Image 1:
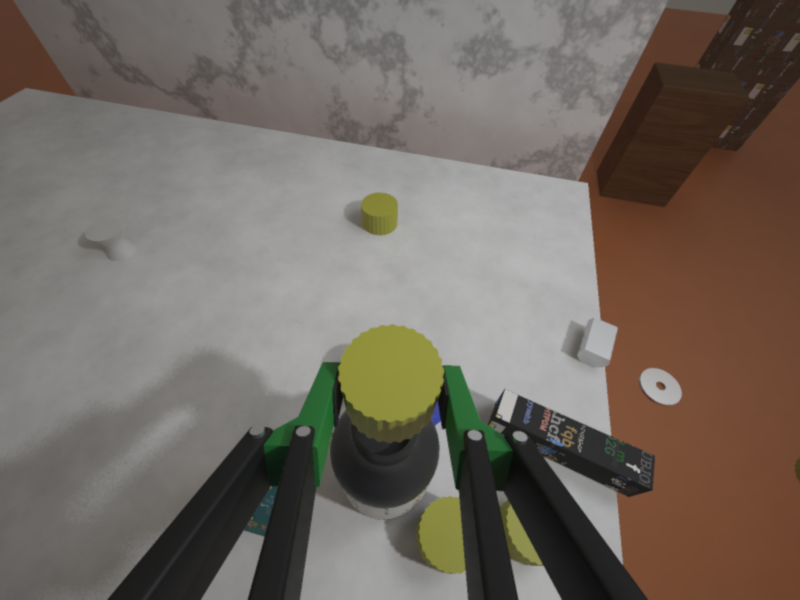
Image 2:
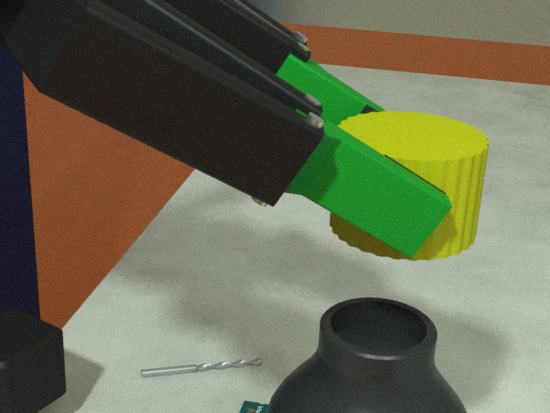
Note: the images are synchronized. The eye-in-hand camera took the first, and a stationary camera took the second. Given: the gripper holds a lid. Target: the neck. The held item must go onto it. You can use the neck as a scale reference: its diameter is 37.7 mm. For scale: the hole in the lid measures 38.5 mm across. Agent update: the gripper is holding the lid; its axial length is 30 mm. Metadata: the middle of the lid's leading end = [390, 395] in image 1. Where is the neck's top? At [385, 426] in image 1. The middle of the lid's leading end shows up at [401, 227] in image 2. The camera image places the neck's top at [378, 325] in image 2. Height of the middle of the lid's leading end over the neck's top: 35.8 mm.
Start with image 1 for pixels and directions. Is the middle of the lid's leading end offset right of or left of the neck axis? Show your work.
Lower end at [390, 395], neck at [385, 426]
Gap along the axis ≈ 35.8 mm
Pushed straight on, it lands at [389, 419]
Its miss has a component of 4.6 px right
Scale that way ≈ 1.8 px/mm
Offset = 4.6 / 1.8 = 2.6 mm
So: Right
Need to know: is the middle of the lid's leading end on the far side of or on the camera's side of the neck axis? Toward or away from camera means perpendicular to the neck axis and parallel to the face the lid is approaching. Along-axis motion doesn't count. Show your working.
Image 1: lower end at [390, 395], neck at [385, 426]
Image 2: lower end at [401, 227], neck at [378, 325]
Let g be the gap along the axis, d the offset away from image 1's camera, and s the offset to the right in image 1
s ≈ 2.6 mm
In image 1 it looks 13.8 mm out along the axis: 0.29 g + 0.96 d - 0.02 s = 13.8
In image 2 it looks 29.9 mm out along the axis: 0.86 g + 0.1 d - 0.5 s = 29.9
Solving: g = 35.9 mm, d = 3.6 mm
So: Far side
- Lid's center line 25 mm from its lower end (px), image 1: [391, 373]
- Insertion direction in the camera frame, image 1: [-0.03, 0.58, 0.81]
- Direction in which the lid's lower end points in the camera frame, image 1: [-0.03, 0.58, 0.81]
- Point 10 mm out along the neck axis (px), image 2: [381, 297]
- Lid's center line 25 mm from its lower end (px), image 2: [410, 149]
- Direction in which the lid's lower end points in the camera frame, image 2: [-0.04, 0.92, 0.40]
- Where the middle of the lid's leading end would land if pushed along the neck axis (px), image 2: [390, 329]
